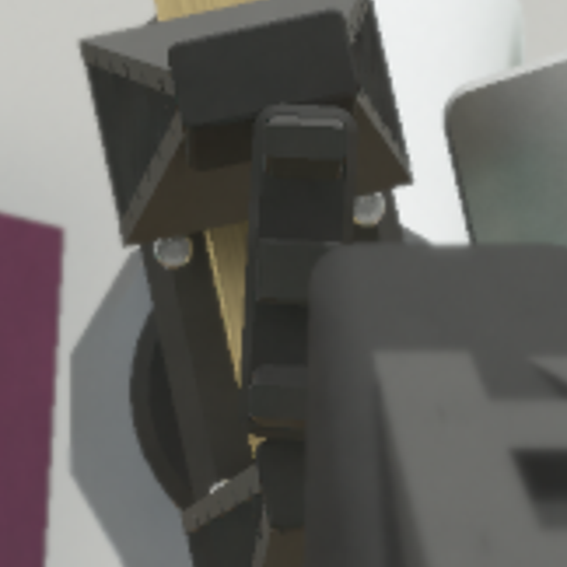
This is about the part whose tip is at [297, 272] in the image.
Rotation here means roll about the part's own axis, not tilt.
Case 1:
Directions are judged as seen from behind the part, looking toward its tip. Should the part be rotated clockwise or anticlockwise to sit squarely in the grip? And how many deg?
16° clockwise
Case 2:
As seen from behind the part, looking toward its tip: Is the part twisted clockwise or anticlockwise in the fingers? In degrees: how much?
16° anticlockwise
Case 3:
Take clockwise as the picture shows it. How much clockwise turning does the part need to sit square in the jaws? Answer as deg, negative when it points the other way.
-16
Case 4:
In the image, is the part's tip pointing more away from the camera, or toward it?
Toward
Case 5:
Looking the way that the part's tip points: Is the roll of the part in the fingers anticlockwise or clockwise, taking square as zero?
Anticlockwise
